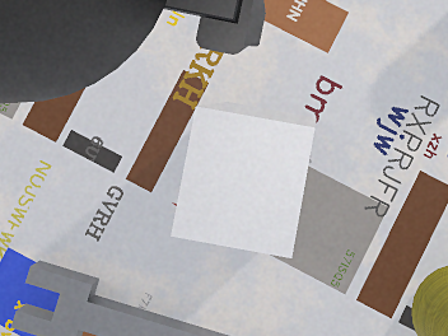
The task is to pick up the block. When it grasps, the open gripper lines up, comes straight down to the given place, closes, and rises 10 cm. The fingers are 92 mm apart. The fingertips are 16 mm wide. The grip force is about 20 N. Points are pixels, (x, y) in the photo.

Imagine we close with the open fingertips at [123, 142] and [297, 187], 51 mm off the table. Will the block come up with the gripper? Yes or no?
No
